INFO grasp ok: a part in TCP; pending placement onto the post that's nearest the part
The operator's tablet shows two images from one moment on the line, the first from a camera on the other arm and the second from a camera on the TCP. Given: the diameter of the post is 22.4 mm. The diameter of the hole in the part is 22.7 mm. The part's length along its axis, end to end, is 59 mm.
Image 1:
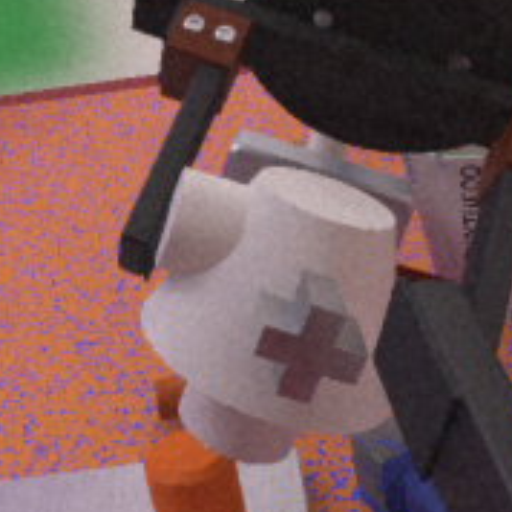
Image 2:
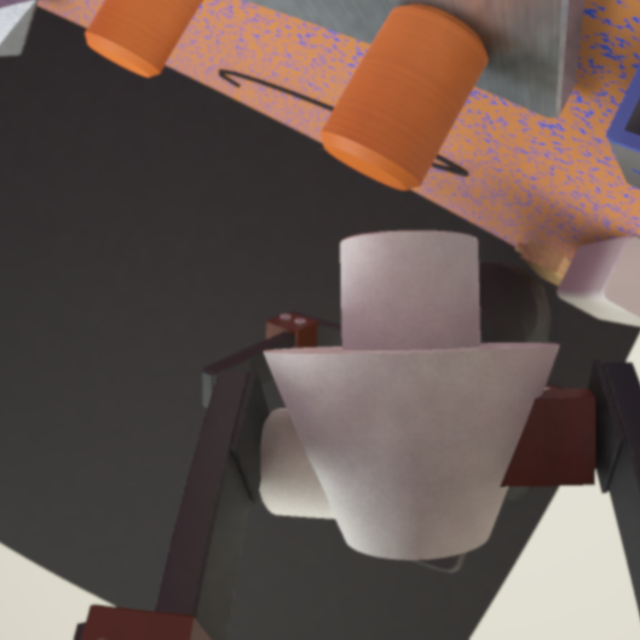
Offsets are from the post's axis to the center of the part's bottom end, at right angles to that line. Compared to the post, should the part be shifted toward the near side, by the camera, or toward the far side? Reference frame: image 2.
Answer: Toward the near side, 2 mm.
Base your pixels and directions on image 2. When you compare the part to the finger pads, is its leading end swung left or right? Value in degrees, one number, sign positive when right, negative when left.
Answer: 0
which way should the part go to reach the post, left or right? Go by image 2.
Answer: left
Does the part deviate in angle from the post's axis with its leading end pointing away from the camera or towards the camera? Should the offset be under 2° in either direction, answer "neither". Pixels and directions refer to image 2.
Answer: away
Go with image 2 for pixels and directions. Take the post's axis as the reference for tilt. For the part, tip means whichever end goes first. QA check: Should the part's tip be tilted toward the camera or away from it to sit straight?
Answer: The tip should be tilted 8° toward the camera.
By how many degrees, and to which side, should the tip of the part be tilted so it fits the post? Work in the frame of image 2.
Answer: 28° to the right
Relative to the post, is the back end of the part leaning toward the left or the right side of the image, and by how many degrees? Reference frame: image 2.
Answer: Toward the right side, 28 degrees
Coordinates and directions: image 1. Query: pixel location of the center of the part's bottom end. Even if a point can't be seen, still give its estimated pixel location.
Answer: [234, 426]
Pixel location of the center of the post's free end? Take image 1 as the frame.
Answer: [186, 449]
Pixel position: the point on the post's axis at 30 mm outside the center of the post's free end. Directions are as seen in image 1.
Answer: [161, 340]
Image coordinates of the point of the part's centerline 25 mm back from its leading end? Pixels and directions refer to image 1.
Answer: [270, 335]
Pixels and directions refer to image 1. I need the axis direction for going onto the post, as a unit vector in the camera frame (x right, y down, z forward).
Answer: [0.22, 0.93, 0.29]
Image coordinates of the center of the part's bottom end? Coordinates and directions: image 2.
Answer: [409, 241]
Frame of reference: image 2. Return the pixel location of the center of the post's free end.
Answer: [365, 168]
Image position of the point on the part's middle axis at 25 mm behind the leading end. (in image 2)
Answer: [411, 367]
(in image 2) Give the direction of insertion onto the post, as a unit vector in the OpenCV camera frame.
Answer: [0.46, -0.89, -0.01]
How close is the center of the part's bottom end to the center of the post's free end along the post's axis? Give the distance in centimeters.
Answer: 0.9 cm
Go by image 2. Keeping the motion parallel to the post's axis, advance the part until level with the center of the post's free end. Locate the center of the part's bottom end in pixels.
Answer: [429, 203]
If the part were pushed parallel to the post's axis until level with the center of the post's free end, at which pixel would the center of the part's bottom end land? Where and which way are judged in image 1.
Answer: [240, 458]
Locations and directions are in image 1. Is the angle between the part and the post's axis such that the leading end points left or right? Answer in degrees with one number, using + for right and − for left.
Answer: -28
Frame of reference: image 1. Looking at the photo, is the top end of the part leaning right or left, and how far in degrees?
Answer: Right, 28°
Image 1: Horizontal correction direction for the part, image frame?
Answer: left
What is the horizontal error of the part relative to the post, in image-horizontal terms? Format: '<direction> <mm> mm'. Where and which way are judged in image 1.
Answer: right 12 mm
